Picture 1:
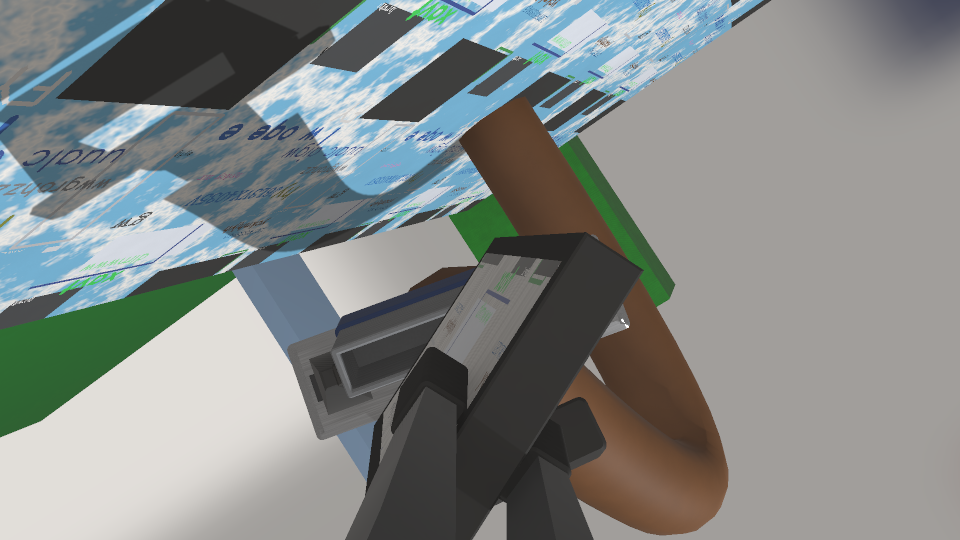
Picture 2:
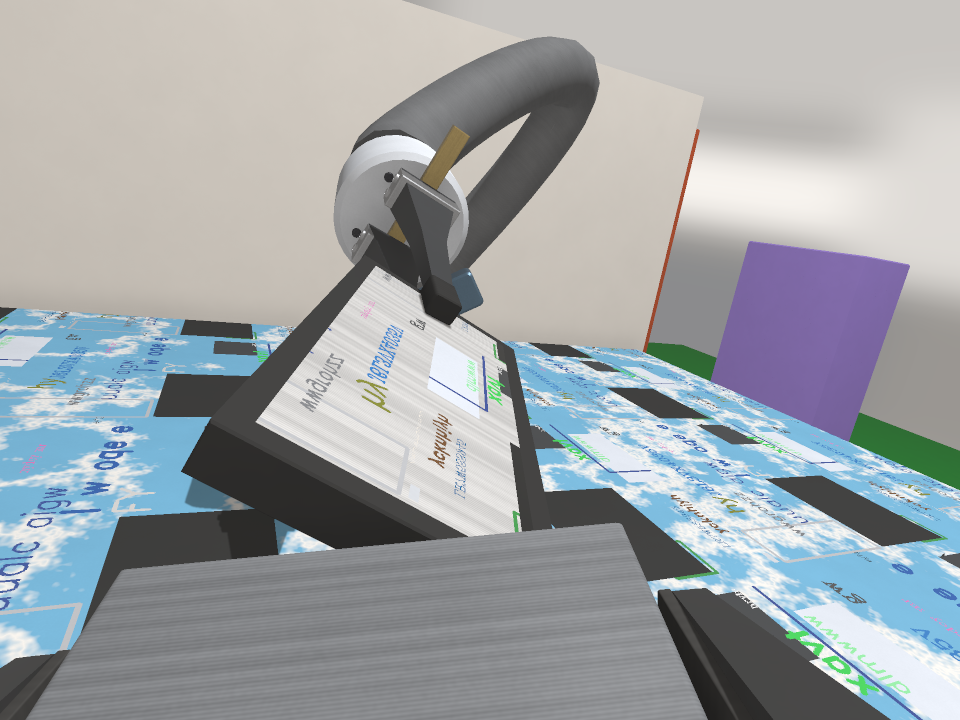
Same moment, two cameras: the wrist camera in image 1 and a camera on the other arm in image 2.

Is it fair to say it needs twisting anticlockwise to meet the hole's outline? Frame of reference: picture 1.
No

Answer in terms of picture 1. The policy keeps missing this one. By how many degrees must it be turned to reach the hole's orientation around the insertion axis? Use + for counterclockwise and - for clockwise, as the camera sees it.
-37°

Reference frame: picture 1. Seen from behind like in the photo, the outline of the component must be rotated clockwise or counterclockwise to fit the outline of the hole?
clockwise

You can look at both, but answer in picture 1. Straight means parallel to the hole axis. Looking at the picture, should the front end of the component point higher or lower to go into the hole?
higher

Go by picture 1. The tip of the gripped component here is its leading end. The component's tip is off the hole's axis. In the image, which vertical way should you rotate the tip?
Up

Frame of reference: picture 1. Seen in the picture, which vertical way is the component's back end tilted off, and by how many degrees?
Up, 6°
